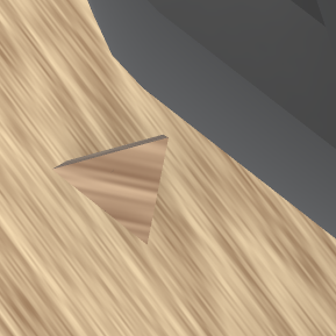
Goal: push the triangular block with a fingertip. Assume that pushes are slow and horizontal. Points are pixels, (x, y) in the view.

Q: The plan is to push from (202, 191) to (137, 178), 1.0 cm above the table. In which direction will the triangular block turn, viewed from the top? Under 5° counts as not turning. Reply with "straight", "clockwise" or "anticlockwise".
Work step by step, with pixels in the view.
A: In the view, it goes mostly left.
The center of mass is at (123, 177).
The push's line passes through the center of mass.
Pushing left, through the center of mass, slides it with almost no turn.
Answer: straight
